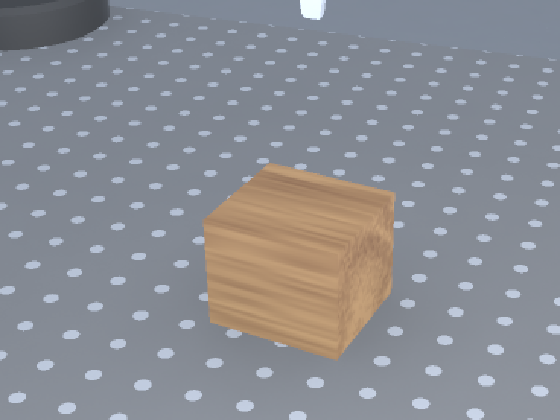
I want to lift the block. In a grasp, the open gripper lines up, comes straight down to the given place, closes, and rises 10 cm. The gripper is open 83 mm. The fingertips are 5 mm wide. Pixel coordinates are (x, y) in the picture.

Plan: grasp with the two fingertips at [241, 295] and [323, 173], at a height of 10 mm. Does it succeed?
No.
